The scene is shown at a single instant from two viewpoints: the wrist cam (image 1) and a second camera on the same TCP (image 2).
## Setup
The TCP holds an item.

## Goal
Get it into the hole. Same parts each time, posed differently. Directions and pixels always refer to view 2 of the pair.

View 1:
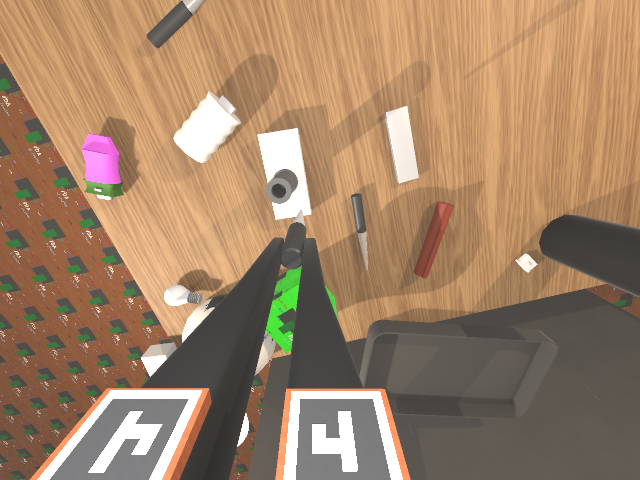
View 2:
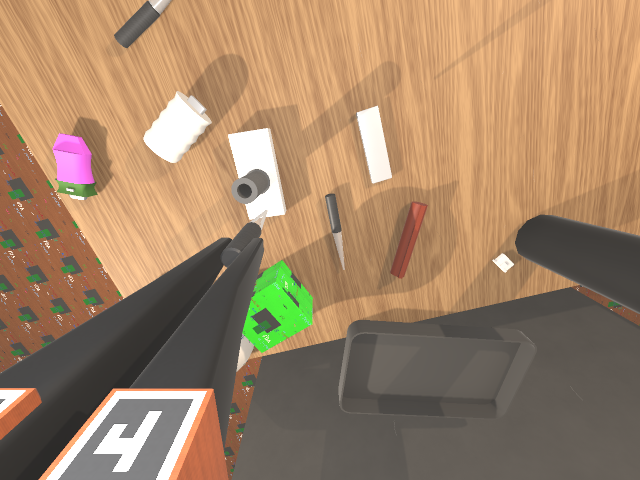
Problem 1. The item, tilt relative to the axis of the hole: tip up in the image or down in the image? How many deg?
0 degrees

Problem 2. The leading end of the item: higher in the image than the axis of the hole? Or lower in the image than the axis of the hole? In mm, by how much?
Lower, 14.9 mm
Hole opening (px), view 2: [244, 191]

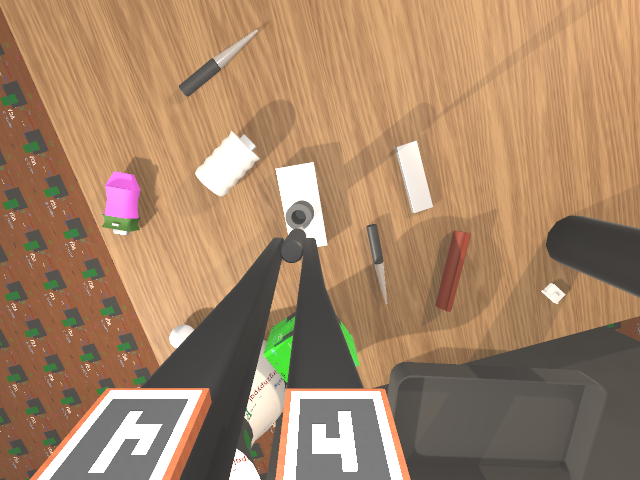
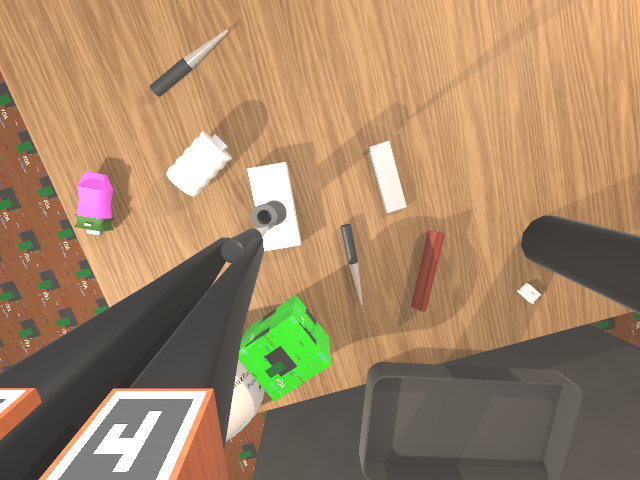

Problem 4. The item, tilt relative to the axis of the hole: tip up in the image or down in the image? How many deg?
0 degrees

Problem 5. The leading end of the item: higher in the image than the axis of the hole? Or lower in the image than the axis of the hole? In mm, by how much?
Lower, 8.8 mm
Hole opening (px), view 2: [264, 217]

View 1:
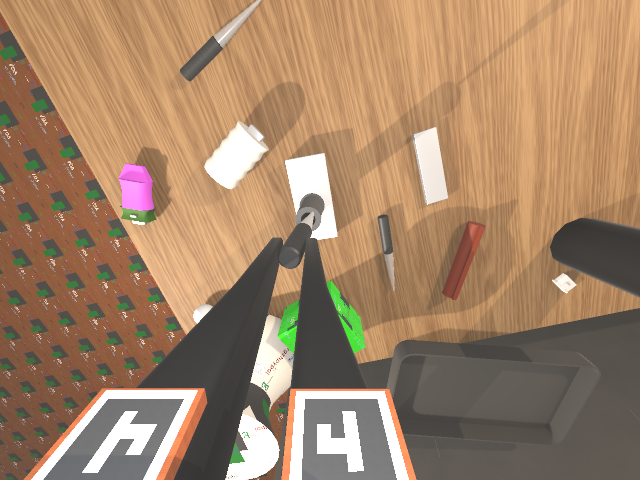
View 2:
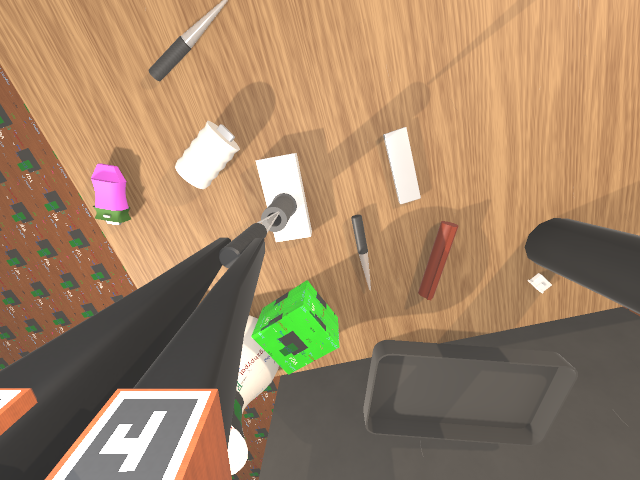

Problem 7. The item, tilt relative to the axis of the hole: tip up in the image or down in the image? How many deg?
Down, 1 degree

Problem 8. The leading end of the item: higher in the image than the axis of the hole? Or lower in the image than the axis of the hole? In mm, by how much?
Higher, 6.8 mm
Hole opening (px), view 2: [274, 219]

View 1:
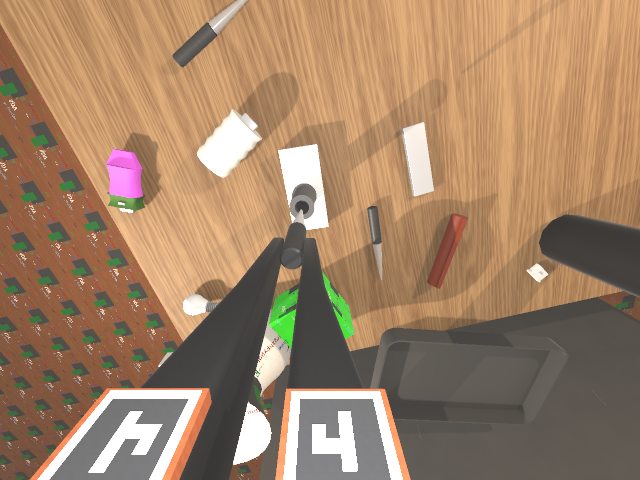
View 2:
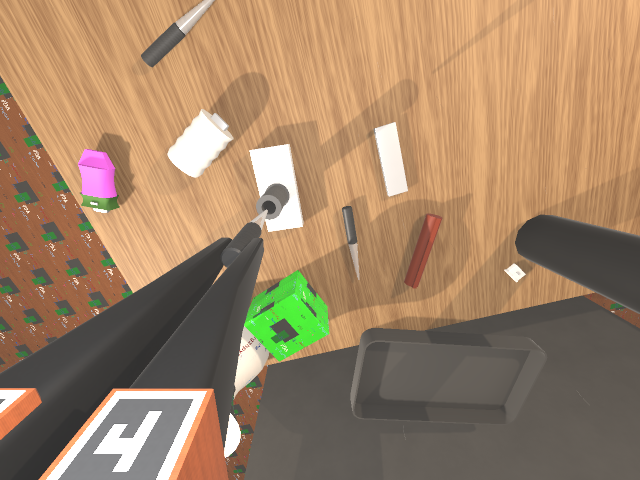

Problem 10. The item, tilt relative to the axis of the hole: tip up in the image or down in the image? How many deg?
0 degrees

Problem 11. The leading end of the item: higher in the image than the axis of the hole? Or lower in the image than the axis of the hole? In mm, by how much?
0.0 mm
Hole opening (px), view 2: [268, 207]

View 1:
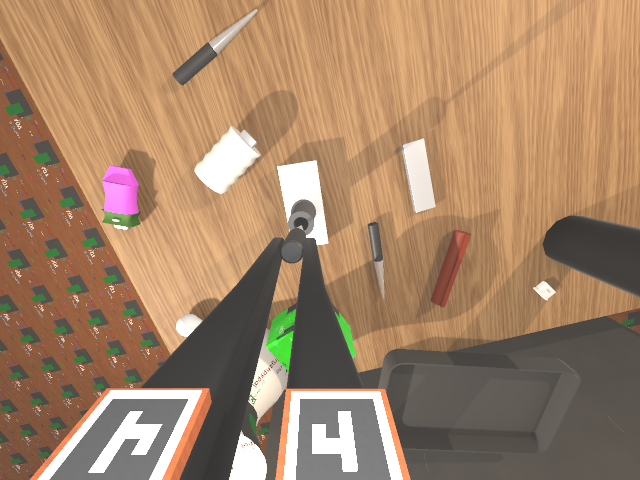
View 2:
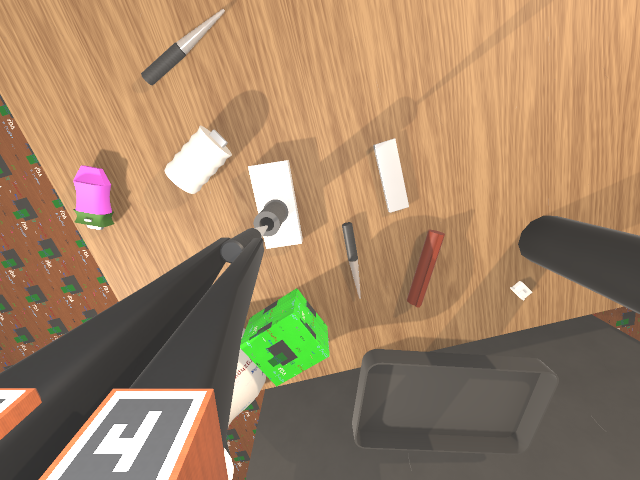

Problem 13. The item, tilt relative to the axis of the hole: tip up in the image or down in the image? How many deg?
Down, 7 degrees

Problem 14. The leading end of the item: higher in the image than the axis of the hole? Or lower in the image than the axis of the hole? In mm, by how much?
Lower, 2.0 mm
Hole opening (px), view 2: [266, 224]
